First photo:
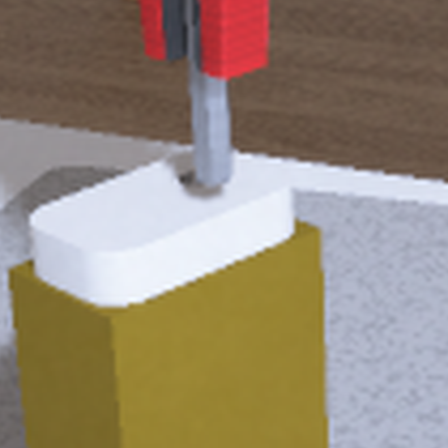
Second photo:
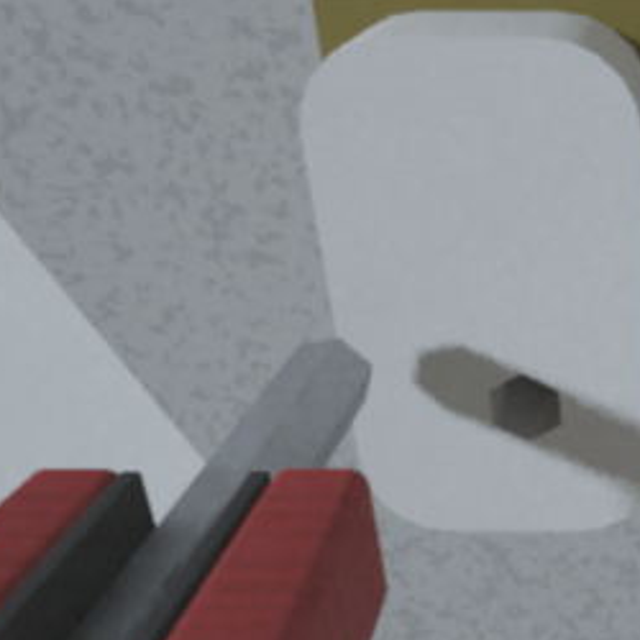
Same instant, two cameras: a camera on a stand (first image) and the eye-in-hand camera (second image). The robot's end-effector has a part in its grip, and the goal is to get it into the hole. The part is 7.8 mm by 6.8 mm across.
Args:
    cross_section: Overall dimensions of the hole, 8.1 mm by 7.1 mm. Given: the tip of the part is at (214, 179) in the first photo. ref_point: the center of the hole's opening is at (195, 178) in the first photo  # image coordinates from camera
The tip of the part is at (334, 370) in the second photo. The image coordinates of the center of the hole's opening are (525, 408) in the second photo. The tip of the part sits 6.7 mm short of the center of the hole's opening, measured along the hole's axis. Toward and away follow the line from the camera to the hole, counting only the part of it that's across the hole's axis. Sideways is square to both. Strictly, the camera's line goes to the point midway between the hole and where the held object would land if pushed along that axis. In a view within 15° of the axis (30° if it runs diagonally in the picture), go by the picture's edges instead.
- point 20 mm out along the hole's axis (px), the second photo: (482, 533)
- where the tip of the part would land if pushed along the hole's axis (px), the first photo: (216, 210)
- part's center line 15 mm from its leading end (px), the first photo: (210, 106)
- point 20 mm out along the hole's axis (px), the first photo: (189, 85)
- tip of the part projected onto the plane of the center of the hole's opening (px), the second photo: (358, 336)
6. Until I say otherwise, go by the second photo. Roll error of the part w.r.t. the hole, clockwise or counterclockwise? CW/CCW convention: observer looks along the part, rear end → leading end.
clockwise
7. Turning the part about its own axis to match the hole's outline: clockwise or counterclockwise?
counterclockwise
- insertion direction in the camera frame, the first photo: [0.09, 0.88, 0.46]
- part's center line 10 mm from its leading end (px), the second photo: (293, 429)
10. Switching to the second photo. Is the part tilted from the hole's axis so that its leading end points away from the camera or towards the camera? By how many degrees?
0.0 degrees
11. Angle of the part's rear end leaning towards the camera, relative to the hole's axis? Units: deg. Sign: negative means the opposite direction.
0.0
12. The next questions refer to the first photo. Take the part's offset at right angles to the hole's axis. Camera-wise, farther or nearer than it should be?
Nearer
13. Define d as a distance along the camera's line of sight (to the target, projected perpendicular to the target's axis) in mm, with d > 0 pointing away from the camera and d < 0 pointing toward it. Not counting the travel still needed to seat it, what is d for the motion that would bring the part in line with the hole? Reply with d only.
17
